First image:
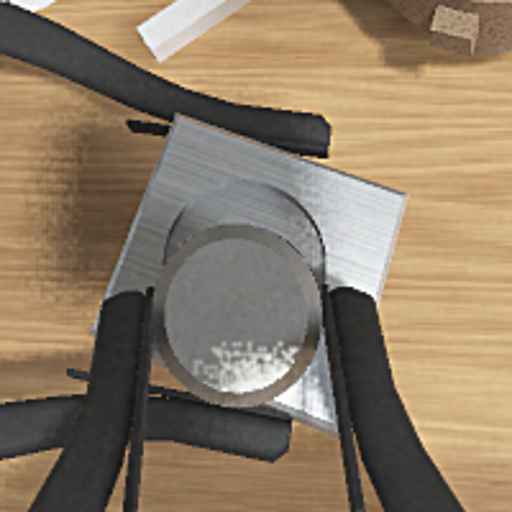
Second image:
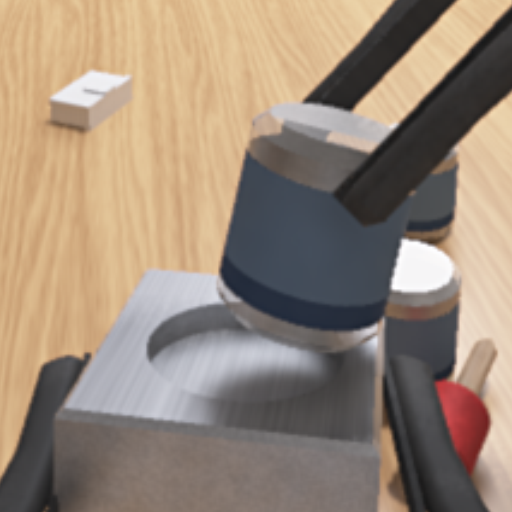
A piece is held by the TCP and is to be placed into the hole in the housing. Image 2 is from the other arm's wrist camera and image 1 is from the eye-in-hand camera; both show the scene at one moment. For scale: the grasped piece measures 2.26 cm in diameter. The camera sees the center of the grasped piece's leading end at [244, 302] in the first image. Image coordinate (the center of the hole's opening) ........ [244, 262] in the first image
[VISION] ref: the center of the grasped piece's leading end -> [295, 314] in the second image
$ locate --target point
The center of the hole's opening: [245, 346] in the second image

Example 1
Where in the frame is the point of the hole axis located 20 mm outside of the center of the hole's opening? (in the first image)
[243, 237]
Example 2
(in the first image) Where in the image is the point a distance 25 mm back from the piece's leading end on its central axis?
[236, 313]
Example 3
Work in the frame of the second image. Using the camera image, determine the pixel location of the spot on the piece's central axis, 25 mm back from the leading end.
[337, 136]
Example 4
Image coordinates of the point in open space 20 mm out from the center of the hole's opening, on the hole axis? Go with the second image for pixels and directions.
[249, 201]
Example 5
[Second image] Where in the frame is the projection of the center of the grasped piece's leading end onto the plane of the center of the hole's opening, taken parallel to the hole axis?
[294, 343]
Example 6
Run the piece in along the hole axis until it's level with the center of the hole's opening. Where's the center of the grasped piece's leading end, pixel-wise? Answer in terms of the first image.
[244, 306]
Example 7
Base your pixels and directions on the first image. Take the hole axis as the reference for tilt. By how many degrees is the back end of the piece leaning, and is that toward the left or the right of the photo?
2°, toward the left.
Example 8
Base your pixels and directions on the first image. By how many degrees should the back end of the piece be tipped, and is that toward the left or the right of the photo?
2°, toward the right.
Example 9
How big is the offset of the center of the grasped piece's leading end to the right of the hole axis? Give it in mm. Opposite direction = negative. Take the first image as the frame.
0
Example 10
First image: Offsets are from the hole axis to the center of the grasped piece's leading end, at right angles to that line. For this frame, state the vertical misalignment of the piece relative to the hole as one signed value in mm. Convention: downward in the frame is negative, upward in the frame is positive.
-7 mm
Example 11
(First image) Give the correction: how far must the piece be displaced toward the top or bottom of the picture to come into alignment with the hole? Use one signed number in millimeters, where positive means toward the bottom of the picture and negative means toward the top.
-7 mm
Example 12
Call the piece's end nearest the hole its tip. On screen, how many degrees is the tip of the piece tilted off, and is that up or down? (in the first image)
11°, up
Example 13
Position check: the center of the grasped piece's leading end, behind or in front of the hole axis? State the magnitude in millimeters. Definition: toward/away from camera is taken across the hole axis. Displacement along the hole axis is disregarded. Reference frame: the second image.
Behind, 1 mm
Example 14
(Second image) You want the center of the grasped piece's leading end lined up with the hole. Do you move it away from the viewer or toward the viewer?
Toward
